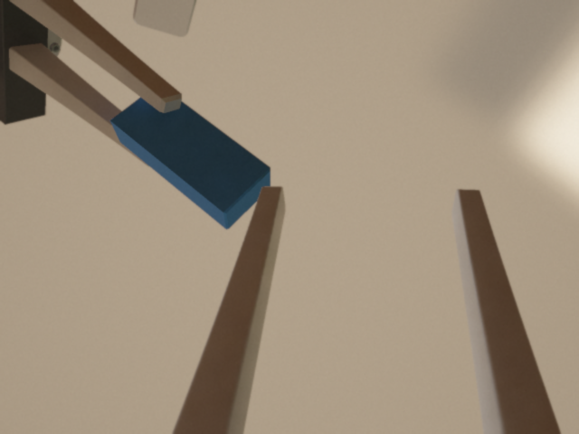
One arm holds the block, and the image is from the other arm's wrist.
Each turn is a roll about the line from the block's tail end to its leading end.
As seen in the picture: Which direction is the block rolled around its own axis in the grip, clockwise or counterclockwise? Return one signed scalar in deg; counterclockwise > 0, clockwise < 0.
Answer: +28.2

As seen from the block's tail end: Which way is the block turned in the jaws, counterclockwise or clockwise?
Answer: clockwise

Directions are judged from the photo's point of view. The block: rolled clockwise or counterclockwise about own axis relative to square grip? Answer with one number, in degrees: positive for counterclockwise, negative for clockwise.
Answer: +28.2

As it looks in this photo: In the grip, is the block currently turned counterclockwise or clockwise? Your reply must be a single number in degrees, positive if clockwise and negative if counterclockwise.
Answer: -28.2
